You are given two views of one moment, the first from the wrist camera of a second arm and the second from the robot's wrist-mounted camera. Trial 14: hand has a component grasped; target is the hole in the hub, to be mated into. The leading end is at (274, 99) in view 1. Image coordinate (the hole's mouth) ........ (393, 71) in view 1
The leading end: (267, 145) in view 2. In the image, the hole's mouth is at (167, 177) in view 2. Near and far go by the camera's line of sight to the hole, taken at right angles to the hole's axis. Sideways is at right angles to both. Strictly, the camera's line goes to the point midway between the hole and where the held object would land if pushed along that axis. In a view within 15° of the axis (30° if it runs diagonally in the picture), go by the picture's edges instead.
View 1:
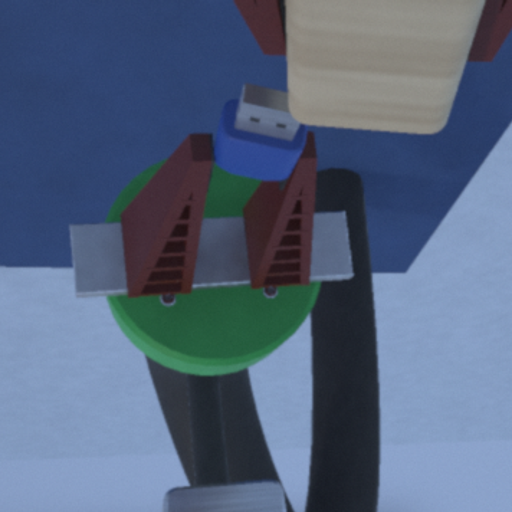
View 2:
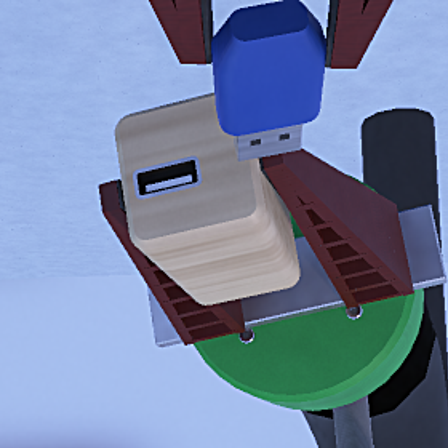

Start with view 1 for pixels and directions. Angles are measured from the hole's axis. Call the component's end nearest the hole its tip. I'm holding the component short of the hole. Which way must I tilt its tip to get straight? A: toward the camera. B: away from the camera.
B

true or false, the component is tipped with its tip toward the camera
true

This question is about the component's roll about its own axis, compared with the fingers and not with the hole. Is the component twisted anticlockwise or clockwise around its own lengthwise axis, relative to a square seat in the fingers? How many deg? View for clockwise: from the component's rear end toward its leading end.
anticlockwise, 14°

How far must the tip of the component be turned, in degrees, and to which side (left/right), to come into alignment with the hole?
11 degrees, left

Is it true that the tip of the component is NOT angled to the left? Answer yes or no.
yes

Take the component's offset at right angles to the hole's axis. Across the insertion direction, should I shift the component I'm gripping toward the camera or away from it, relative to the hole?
I should shift it away from the camera.

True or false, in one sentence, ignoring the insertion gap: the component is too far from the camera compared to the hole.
False, it is not too far from the camera.

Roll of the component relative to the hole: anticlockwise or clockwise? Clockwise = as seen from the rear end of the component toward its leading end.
anticlockwise

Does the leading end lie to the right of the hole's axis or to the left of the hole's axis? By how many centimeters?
left, 2.2 cm

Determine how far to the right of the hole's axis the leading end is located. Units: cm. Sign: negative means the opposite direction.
-2.2
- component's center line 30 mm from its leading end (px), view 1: (253, 157)
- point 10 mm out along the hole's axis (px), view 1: (387, 102)
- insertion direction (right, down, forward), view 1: [0.06, -0.29, -0.96]
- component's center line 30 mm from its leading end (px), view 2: (268, 41)
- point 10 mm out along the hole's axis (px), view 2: (152, 159)
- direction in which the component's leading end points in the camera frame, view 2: [0.02, 0.29, 0.96]
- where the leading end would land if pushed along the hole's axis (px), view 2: (274, 163)
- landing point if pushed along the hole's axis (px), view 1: (272, 72)
